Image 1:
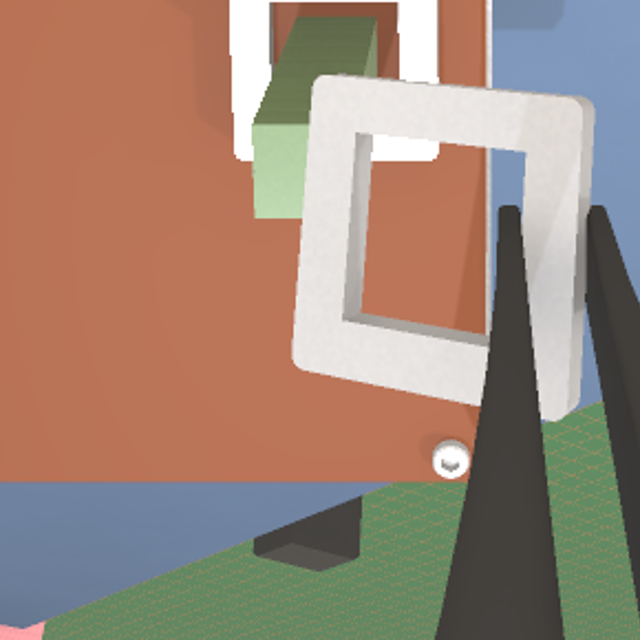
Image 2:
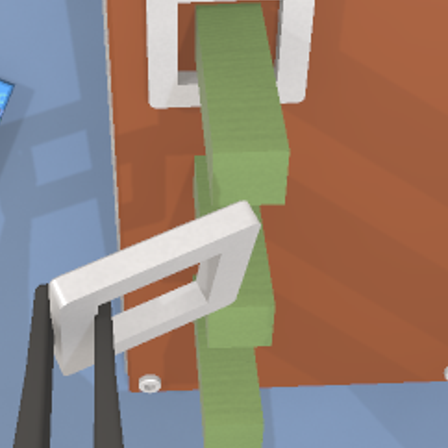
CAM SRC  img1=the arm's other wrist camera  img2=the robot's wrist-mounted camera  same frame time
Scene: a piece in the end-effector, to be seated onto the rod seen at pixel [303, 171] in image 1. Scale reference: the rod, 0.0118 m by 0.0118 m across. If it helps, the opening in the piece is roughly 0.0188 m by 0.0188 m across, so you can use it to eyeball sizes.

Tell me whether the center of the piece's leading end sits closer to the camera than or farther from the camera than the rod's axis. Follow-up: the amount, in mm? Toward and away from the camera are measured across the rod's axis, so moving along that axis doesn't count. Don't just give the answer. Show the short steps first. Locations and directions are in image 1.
Image 1: leading end at (448, 232), rod at (303, 171)
Image 2: leading end at (144, 280), rod at (249, 179)
Let g be the gap along the axis, d the offset away from image 1's camera, and s the offset to the right in image 1
s ≈ 16.7 mm
In image 1 it looks 2.0 mm out along the axis: 0.44 g + 0.89 d - 0.11 s = 2.0
In image 2 it looks 12.4 mm out along the axis: 0.71 g - 0.68 d - 0.22 s = 12.4
Solving: g = 18.2 mm, d = -4.7 mm
Answer: 4.7 mm closer
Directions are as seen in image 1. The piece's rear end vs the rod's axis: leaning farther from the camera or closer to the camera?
Closer
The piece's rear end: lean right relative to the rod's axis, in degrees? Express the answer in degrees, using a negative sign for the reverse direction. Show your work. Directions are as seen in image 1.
Leading end at (448, 232)
10 mm back along its center line: (405, 246)
If it were straight, that would be at (447, 283)
The difference has a component of 46.5 px left
At about 10.53 px/mm, that's 46.5 / 10.53 = 4.4 mm
Its rear end leans asin(4.4 / 10) = 26° that way, so its leading end points right
Answer: -26
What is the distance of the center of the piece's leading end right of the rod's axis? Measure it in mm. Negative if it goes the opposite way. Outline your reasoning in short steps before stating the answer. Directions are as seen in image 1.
Leading end at (448, 232), rod at (303, 171)
Gap along the axis ≈ 18.4 mm
Pushed straight on, it lands at (450, 156)
Its miss has a component of 143.0 px right
Scale that way ≈ 8.55 px/mm
Offset = 143.0 / 8.55 = 16.7 mm
Answer: 16.7
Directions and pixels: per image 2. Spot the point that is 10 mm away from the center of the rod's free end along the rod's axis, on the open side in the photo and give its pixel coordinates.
(256, 225)
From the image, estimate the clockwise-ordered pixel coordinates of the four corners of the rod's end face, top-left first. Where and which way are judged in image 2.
(213, 153), (289, 150), (284, 204), (211, 206)
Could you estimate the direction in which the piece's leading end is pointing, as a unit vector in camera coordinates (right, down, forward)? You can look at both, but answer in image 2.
[-0.42, -0.79, 0.45]
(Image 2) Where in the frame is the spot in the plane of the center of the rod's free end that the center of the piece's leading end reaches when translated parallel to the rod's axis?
(141, 191)
